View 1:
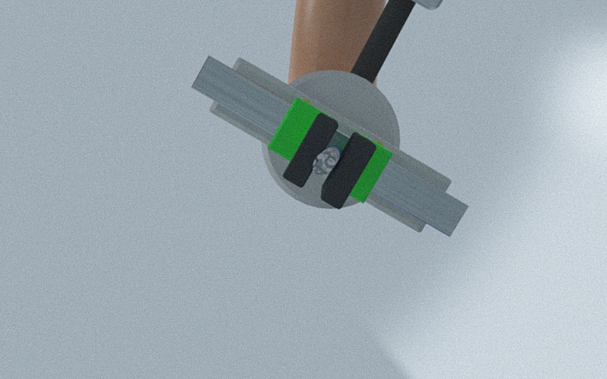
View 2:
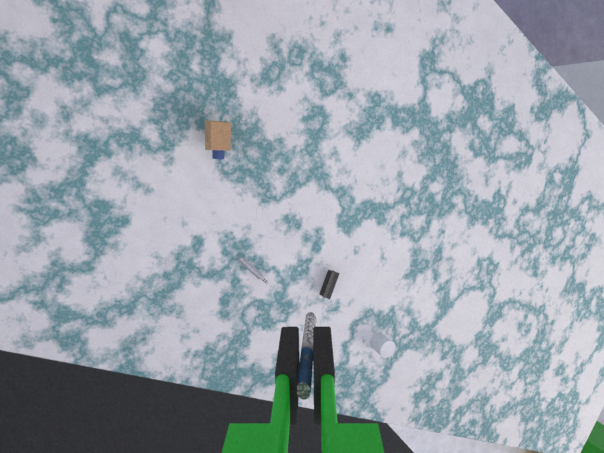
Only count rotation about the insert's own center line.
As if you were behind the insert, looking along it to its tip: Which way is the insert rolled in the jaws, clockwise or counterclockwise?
Counterclockwise
